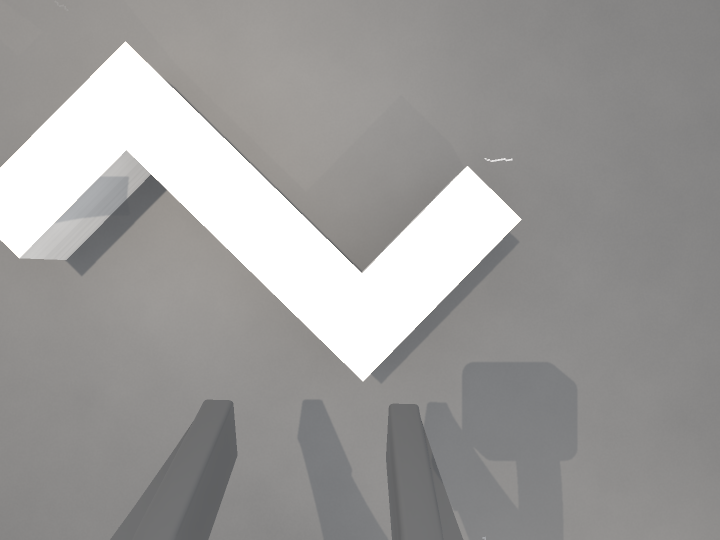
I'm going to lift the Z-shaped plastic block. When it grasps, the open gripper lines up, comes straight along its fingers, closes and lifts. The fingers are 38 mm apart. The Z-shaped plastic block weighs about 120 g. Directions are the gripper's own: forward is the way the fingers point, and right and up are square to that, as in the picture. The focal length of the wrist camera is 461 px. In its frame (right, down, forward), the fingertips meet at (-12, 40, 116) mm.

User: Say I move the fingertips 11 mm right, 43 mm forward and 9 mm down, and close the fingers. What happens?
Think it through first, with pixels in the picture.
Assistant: Open fingertips: (302, 368) and (411, 370)
Their height above the table: 14 mm
Way in: clear.
The fingers overlap it by 10 mm from their tips.
They only catch its edge, so the first finger pushes it aside.
Answer: A finger catches its edge, and pushes it aside.

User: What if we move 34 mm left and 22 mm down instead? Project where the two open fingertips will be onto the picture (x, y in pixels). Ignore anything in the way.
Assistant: (113, 493) and (255, 496)

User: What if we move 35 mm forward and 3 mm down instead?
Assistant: (263, 365) and (380, 367)
